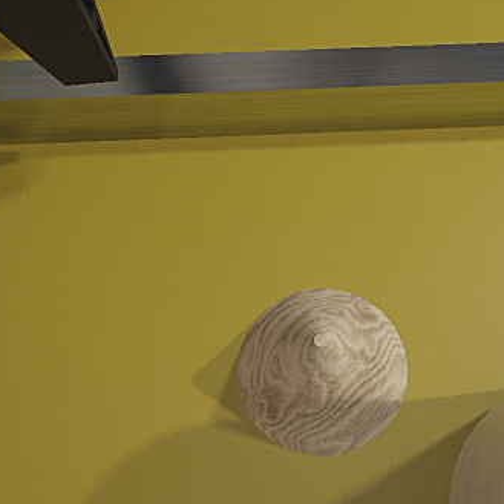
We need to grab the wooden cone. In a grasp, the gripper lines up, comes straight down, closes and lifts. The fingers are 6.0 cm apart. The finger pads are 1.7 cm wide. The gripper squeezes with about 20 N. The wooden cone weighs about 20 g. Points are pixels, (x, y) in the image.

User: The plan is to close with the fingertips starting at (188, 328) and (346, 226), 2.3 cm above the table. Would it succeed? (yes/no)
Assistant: no
